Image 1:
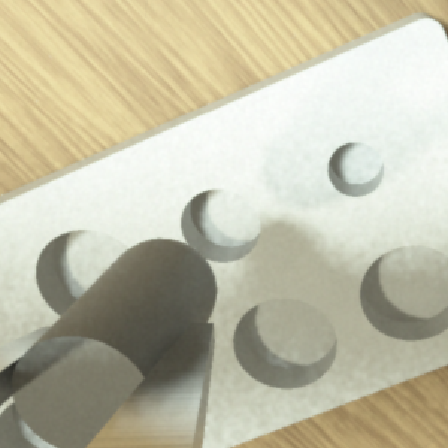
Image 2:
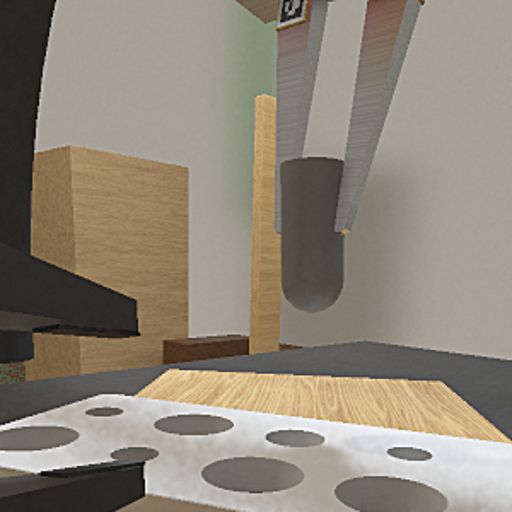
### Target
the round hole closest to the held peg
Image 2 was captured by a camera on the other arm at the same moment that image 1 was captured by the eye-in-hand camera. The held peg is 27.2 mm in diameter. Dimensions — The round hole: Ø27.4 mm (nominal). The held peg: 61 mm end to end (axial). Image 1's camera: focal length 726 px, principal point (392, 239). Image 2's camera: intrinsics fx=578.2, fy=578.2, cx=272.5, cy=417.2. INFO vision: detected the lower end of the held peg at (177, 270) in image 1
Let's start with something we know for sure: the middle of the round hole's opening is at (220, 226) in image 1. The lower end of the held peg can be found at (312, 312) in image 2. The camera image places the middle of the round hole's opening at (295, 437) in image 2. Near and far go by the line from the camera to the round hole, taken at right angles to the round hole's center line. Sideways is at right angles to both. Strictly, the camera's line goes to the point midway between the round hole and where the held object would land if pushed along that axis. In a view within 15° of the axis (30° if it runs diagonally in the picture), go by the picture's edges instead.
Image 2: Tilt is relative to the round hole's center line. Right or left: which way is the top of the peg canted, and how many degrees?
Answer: Left, 2.8 degrees
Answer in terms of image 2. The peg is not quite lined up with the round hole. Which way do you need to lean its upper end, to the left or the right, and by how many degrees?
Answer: To the right, 2.8°
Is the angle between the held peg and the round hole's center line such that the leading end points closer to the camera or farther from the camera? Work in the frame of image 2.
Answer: closer
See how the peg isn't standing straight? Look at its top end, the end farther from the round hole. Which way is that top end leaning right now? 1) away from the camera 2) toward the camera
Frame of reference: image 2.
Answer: 1
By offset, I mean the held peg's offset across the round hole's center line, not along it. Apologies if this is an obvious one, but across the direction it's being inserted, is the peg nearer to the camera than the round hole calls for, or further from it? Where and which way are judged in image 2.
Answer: further
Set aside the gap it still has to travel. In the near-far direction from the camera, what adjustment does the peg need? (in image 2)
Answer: Move it nearer the camera.
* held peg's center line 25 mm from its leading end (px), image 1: (146, 312)
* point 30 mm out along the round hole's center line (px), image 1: (202, 260)
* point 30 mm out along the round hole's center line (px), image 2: (298, 372)
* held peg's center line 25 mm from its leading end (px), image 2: (312, 253)
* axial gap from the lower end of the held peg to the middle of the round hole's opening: 5.59 cm
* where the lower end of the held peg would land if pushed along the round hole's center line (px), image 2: (305, 434)
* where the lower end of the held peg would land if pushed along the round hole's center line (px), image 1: (216, 203)
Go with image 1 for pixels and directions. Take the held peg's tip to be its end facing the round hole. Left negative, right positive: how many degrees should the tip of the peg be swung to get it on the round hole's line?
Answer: -3.1°
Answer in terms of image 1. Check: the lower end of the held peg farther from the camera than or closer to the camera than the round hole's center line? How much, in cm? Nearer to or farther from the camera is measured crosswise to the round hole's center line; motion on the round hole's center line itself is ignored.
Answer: 0.68 cm closer
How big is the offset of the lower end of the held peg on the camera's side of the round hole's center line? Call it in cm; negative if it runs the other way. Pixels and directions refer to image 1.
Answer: 0.68
